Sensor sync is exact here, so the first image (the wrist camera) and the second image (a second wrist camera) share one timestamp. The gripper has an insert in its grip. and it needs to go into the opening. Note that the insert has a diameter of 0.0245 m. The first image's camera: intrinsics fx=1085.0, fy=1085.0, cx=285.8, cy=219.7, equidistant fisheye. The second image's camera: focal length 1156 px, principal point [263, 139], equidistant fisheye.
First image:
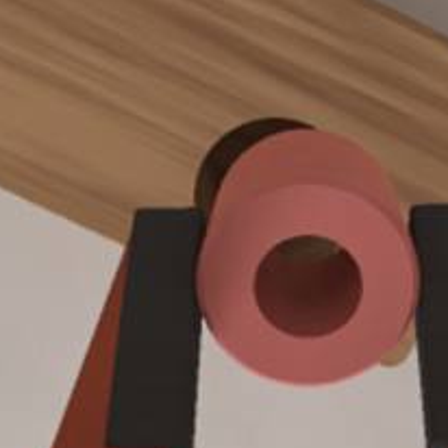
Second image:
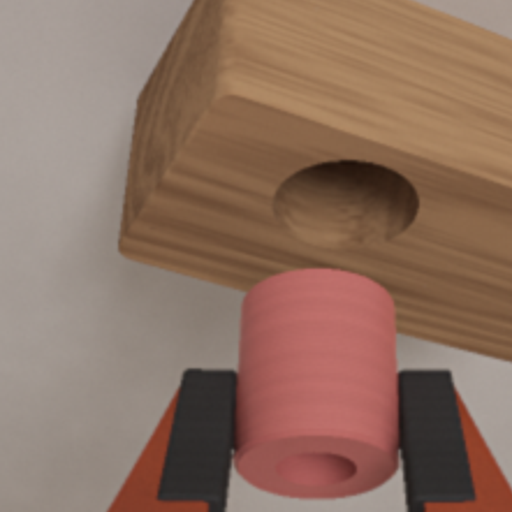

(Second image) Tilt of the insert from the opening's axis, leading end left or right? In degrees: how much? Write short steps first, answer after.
Leading end at [317, 311]
20 mm back along its center line: [316, 423]
If it were straight, that would be at [317, 424]
The difference has a component of 0.4 px left
At about 6.68 px/mm, that's 0.4 / 6.68 = 0.1 mm
Its tail end leans asin(0.1 / 20) = 0° that way
Answer: 0°

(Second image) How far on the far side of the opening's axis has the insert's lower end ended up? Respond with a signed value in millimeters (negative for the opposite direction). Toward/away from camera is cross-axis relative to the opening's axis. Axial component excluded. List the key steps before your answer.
The second image: leading end at [317, 311], opening at [345, 206]
The first image: leading end at [306, 219], opening at [275, 198]
Let g be the gap along the axis, d the offset away from the second image's camera, and s the offset to the right in the second image
s ≈ -4.7 mm
In the second image it looks 16.7 mm out along the axis: 0.8 g + 0.6 d + 0.01 s = 16.7
In the first image it looks 2.4 mm out along the axis: 0.25 g - 0.96 d + 0.13 s = 2.4
Solving: g = 19.5 mm, d = 1.9 mm
Answer: 1.9
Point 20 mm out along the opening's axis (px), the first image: [271, 234]
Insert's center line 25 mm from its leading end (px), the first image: [308, 279]
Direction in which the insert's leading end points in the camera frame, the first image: [0.01, -0.27, 0.96]
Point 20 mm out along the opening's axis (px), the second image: [347, 307]
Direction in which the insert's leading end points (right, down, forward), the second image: [0.03, -0.76, 0.65]
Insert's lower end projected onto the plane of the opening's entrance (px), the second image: [317, 213]
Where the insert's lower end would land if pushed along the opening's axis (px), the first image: [306, 185]
